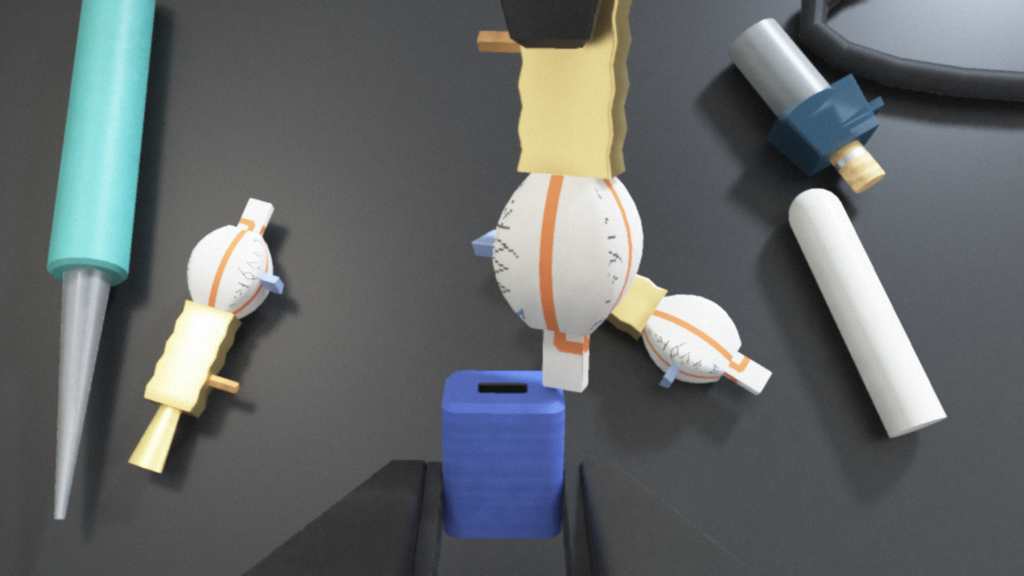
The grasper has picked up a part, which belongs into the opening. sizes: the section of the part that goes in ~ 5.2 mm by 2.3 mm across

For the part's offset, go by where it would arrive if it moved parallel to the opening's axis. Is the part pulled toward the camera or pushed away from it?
pulled

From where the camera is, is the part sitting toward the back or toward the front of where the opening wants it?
front

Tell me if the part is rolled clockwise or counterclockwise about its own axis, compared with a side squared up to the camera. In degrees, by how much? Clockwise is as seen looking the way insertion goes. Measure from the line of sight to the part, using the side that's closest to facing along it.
19 deg clockwise

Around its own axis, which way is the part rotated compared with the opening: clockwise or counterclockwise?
Clockwise

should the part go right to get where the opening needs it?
no

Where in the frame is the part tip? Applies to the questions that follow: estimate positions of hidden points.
(564, 385)

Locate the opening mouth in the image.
(502, 387)

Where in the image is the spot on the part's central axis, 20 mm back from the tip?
(569, 227)

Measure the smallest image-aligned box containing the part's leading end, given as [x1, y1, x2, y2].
[541, 379, 588, 392]

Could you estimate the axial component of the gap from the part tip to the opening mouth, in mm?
0.9

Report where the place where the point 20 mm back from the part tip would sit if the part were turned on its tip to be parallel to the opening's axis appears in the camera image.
(569, 227)

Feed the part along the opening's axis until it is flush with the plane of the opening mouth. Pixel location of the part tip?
(564, 392)

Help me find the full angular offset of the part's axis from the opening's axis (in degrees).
0
